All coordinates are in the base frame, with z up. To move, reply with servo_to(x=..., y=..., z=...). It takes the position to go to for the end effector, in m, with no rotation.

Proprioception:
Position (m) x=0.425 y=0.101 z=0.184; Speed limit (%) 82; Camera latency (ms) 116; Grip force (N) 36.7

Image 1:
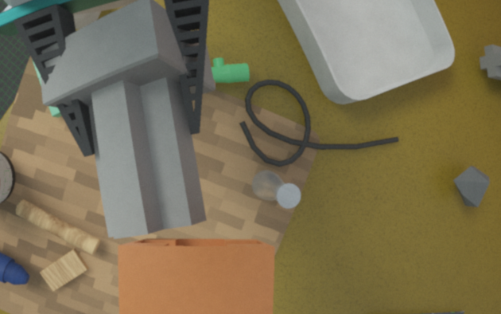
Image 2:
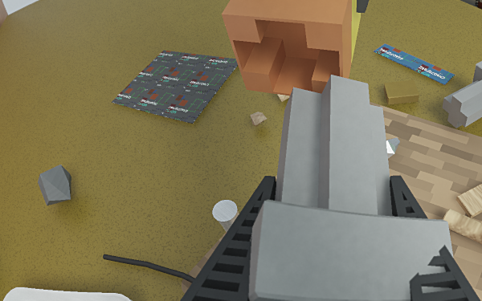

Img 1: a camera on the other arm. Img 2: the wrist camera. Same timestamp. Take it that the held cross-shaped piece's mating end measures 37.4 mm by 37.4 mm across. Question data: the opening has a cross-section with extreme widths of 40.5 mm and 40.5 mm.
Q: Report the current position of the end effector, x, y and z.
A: x=0.425 y=0.101 z=0.184
